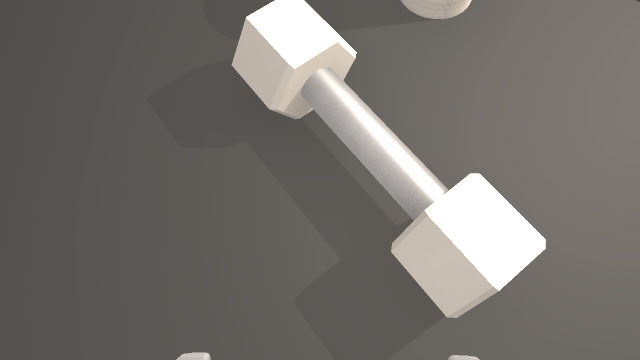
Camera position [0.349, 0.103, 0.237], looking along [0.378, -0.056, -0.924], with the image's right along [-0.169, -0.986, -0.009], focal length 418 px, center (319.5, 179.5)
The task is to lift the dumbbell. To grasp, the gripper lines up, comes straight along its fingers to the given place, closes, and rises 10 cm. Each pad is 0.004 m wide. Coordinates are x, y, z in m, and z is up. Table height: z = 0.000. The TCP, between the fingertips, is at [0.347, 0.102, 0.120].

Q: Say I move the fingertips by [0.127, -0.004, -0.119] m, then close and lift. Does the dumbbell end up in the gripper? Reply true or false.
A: false

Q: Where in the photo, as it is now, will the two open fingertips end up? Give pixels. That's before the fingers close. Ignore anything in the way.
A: [249, 140] and [346, 141]

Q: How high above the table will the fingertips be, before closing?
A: 0.001 m

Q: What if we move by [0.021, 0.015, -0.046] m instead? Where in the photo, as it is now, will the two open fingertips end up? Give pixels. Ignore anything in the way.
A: [196, 305] and [359, 306]

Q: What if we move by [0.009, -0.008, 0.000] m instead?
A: [236, 315] and [466, 317]
